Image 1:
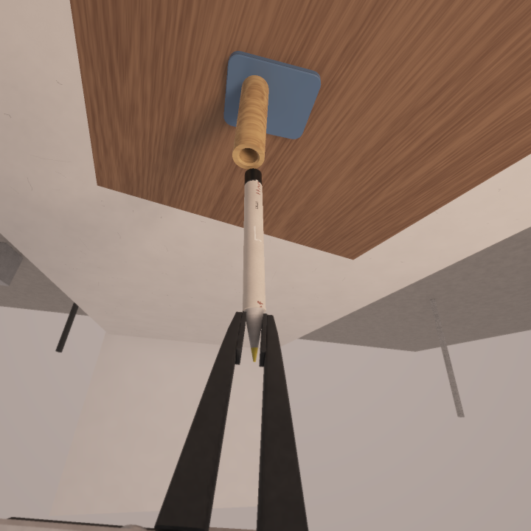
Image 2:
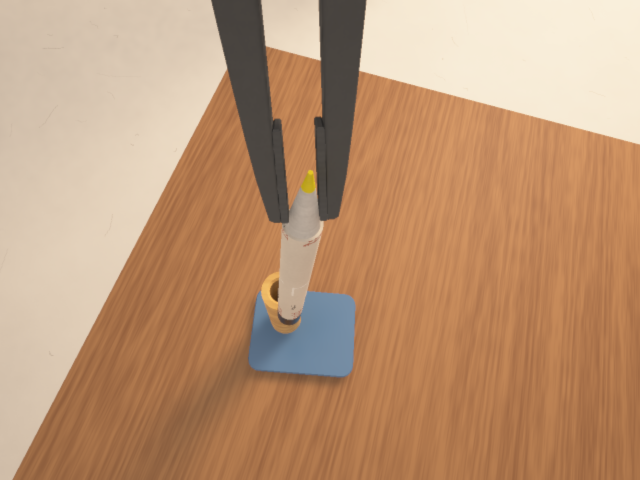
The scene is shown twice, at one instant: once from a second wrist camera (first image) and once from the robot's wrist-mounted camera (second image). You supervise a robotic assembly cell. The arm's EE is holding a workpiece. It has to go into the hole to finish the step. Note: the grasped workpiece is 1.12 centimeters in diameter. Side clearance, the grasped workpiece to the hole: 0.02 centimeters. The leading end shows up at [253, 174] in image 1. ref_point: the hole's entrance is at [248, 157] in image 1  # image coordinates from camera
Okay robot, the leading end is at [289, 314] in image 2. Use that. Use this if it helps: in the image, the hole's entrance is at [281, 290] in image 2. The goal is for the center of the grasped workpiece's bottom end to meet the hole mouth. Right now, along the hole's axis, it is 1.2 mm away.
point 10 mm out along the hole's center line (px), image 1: [247, 169]
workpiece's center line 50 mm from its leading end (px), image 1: [253, 236]
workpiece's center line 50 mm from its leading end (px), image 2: [294, 278]
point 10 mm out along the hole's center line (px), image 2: [280, 284]
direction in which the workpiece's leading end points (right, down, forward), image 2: [-0.11, 0.43, 0.90]
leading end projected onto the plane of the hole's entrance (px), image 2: [289, 314]
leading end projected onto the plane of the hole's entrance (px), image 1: [253, 172]

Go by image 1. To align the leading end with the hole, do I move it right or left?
left

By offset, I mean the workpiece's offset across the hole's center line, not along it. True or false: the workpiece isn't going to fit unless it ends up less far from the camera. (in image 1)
True

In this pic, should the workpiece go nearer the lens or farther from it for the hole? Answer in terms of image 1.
Nearer

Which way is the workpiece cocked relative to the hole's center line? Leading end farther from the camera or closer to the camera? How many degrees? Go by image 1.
farther, 3°

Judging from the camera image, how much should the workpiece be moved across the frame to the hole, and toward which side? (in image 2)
4.2 mm toward the left

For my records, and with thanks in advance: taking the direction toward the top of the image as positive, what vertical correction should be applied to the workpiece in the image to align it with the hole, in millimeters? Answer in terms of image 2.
+12.0 mm

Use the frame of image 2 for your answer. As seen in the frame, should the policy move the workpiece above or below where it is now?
Above

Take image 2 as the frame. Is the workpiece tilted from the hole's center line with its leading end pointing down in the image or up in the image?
down
